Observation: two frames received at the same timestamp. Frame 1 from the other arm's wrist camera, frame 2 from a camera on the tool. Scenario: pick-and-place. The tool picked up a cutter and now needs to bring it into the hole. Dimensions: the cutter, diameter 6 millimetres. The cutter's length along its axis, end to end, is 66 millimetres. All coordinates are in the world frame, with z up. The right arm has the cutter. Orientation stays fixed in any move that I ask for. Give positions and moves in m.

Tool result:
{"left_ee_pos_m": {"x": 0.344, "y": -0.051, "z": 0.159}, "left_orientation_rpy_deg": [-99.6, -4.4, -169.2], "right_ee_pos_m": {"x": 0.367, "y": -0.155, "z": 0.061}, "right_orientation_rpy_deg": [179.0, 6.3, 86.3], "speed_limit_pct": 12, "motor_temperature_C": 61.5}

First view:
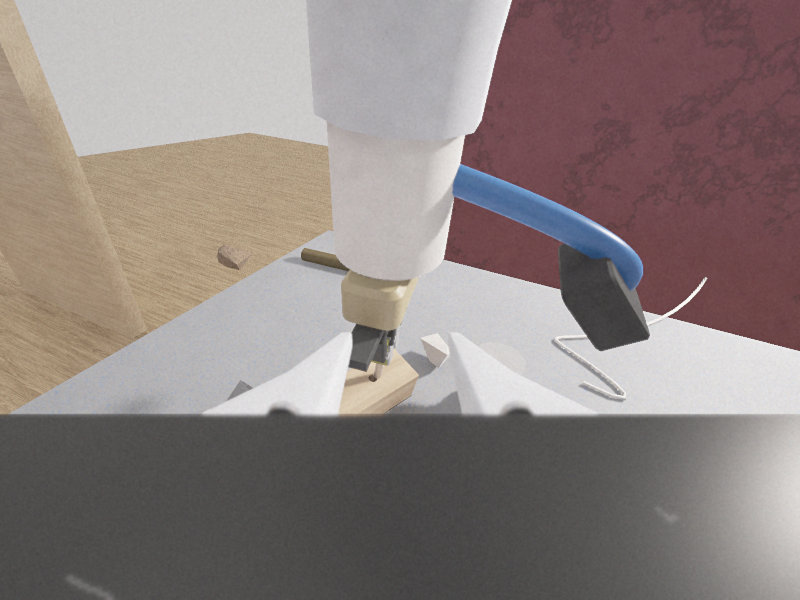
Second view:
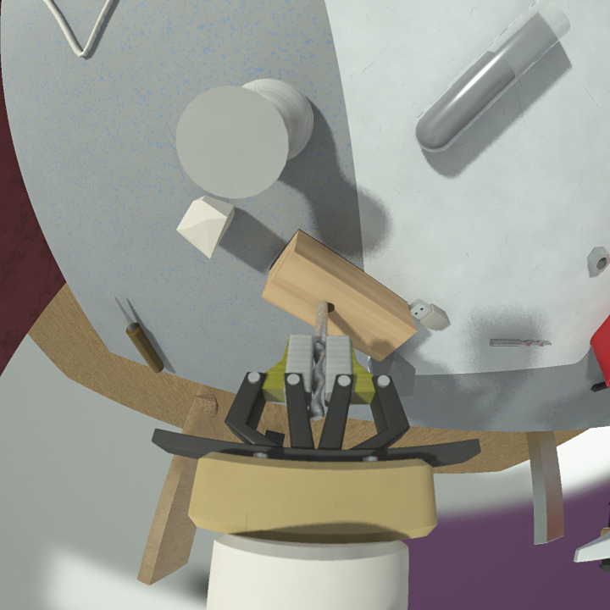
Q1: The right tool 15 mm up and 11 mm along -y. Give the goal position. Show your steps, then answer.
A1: Now at {"x": 0.367, "y": -0.155, "z": 0.061}
Move by {"x": 0.000, "y": -0.011, "z": 0.015}
x: 0.367 + 0.000 = 0.367
y: -0.155 - 0.011 = -0.166
z: 0.061 + 0.015 = 0.076
=> {"x": 0.367, "y": -0.166, "z": 0.076}
